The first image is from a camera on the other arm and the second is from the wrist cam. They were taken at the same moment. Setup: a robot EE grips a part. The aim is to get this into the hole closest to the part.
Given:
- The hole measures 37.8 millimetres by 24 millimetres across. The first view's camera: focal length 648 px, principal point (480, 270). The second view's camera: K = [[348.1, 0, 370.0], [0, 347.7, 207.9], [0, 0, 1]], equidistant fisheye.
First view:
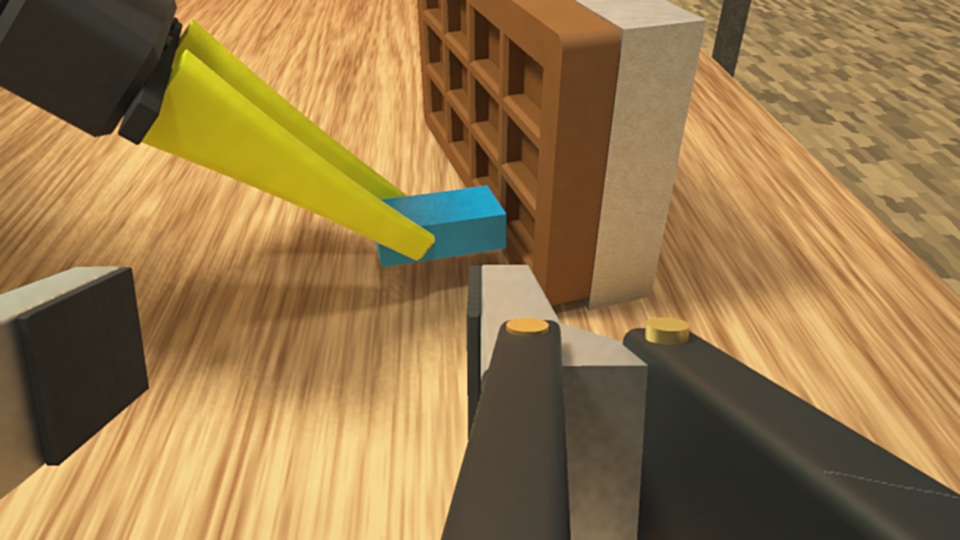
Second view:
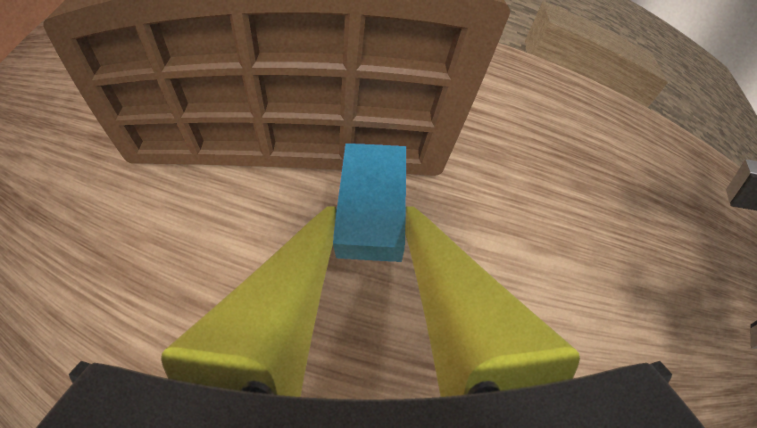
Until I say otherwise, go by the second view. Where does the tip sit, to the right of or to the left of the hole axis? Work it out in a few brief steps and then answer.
Tip at (375, 155), hole at (389, 146)
Gap along the axis ≈ 6.8 mm
Pushed straight in, it lands at (375, 145)
Its miss has a component of 13.5 px left
Scale that way ≈ 1.87 px/mm
Offset = 13.5 / 1.87 = 7.2 mm
Answer: left
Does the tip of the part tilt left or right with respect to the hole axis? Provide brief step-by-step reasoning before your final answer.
Tip at (375, 155)
50 mm back along its center line: (369, 242)
If it were straight, that would be at (375, 243)
The difference has a component of 6.3 px left
At about 2.23 px/mm, that's 6.3 / 2.23 = 2.8 mm
Its back end leans asin(2.8 / 50) = 3° that way, so its tip points right
Answer: right
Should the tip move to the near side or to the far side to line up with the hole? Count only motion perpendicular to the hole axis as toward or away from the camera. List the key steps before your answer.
The second view: tip at (375, 155), hole at (389, 146)
The first view: tip at (496, 215), hole at (516, 222)
Let g be the gap along the axis, d the offset away from the second view's camera, and s the offset to the right in the second view
s ≈ -7.2 mm
In the second view it looks 4.4 mm out along the axis: 0.77 g + 0.63 d + 0.02 s = 4.4
In the first view it looks -4.4 mm across the axis (down is positive): 0.89 d + 0.46 s = -4.4
Solving: g = 6.9 mm, d = -1.2 mm
Answer: far side
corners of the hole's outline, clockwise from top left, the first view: (502, 178), (533, 221), (530, 267), (501, 222)
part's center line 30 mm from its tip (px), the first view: (431, 225)
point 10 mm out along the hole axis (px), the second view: (389, 161)
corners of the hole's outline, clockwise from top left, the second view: (355, 129), (428, 134), (419, 161), (352, 157)
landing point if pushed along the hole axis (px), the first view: (510, 213)
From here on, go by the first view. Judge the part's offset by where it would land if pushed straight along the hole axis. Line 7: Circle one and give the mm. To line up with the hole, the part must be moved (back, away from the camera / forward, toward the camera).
Forward, toward the camera, 5.9 mm
